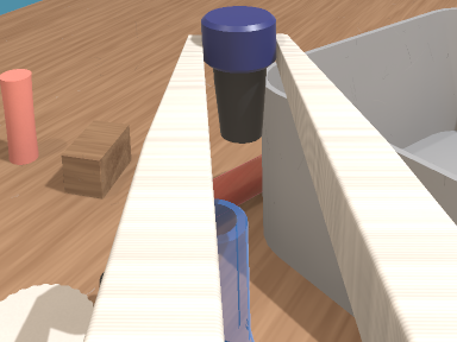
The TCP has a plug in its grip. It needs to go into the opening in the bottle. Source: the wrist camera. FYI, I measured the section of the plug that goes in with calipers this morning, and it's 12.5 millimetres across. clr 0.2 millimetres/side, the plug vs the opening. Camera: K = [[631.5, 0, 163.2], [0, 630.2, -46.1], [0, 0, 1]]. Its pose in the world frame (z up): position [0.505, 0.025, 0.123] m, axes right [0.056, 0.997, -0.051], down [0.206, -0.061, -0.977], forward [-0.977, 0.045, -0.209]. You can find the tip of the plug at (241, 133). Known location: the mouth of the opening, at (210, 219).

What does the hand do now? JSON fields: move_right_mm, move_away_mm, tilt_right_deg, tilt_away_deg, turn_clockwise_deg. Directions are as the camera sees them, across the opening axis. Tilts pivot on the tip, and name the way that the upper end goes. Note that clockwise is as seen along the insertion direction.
{"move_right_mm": -8.1, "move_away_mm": -5.2, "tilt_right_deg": 0, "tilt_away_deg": 0, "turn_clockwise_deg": 0}
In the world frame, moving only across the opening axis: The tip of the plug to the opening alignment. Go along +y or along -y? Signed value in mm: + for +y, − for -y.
-8.7
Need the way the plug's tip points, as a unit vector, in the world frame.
[0.00, 0.00, -1.00]
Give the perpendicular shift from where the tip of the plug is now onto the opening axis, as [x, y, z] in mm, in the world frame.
[4.1, -8.7, 0.0]
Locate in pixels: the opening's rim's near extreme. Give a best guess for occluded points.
(210, 236)
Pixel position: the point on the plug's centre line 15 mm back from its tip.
(239, 75)
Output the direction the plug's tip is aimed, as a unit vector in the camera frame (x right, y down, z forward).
[0.05, 0.98, 0.21]
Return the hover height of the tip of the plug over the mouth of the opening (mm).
20.0
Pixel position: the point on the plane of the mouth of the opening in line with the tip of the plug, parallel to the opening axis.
(243, 206)
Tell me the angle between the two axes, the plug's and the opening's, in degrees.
0.0
